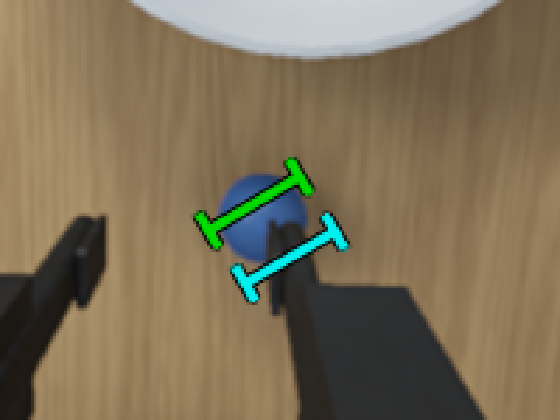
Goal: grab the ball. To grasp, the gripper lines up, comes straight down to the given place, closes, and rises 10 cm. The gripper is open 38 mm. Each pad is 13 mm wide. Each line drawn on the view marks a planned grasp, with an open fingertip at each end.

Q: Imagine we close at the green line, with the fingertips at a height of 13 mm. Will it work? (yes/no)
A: yes
